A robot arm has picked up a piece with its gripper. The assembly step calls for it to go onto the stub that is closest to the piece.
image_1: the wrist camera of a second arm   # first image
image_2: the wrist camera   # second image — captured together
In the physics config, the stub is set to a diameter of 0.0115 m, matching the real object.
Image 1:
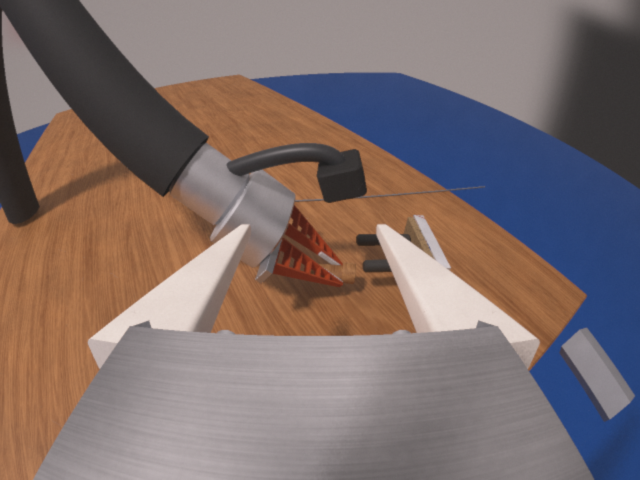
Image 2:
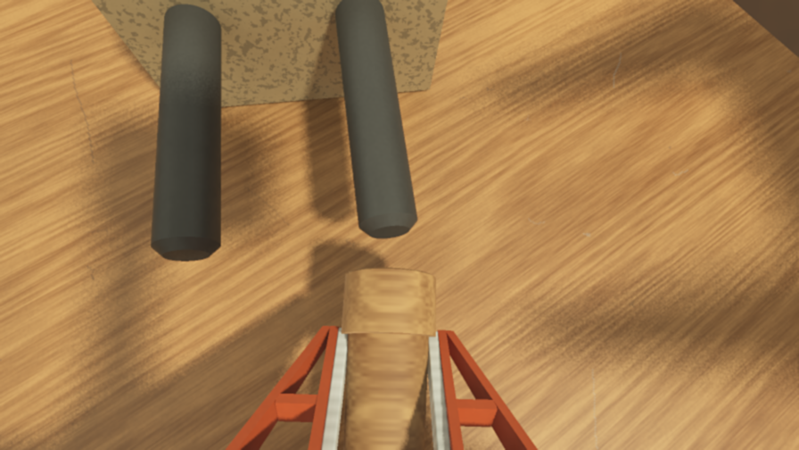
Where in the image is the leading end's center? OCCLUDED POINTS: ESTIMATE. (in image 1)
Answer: (354, 273)

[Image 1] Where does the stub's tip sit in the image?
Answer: (363, 266)

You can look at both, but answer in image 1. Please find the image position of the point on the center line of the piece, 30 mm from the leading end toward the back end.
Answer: (322, 270)

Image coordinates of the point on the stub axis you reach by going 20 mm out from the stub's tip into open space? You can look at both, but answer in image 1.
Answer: (341, 266)

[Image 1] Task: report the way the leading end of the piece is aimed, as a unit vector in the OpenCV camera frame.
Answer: [0.99, 0.10, -0.05]

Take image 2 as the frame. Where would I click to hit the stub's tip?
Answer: (389, 232)

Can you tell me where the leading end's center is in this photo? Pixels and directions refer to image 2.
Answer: (390, 277)

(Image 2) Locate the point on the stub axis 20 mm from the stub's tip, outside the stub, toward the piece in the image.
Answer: (404, 340)

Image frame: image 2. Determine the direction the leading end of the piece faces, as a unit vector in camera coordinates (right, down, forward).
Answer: [0.03, -0.95, 0.32]

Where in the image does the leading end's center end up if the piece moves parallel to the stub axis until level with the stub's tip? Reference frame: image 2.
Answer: (386, 246)

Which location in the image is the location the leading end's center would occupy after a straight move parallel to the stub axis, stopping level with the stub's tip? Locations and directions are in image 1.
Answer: (361, 273)

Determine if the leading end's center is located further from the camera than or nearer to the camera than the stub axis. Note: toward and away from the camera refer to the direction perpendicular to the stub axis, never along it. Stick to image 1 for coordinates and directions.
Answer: further

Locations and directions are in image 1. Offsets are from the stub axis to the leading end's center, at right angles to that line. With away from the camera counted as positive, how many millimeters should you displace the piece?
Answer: -7 mm

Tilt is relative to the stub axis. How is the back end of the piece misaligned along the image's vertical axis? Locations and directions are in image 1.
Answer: Tilted up

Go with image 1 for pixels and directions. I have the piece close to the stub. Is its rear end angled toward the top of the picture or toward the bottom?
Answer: Top

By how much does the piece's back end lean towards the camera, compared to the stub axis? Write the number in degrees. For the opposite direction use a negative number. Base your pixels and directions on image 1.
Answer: -7

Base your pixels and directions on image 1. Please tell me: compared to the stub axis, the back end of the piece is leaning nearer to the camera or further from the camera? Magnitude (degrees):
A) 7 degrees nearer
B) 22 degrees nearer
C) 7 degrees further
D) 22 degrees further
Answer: C
